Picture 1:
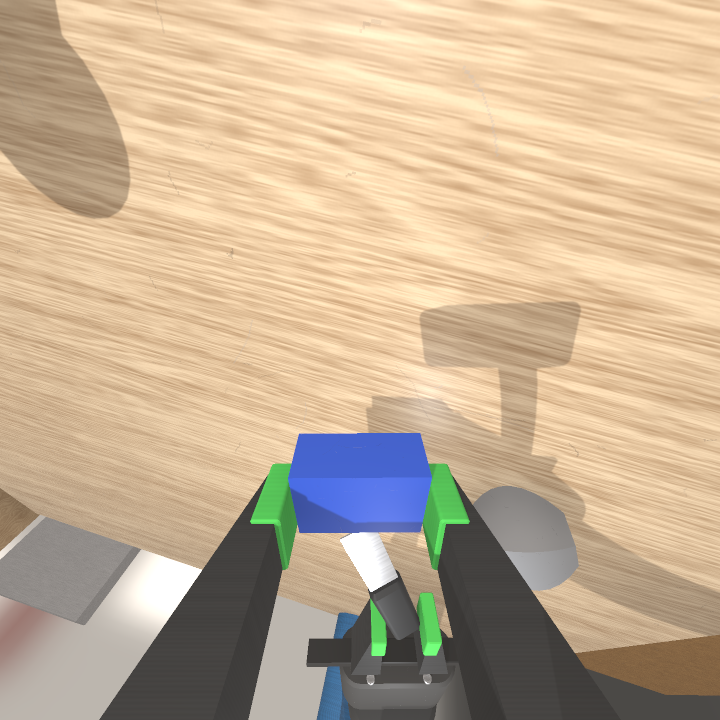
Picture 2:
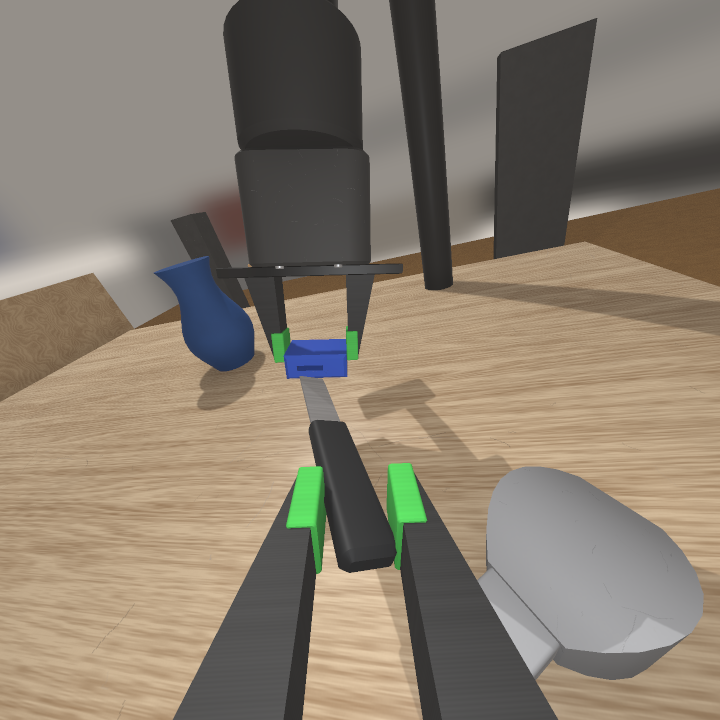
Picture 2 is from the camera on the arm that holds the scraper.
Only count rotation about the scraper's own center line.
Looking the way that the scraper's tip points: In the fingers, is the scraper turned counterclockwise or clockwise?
Clockwise

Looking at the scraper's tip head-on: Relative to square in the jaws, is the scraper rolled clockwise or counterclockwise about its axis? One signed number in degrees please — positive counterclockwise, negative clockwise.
+18.3

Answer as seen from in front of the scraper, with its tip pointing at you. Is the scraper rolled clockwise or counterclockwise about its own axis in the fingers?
Counterclockwise
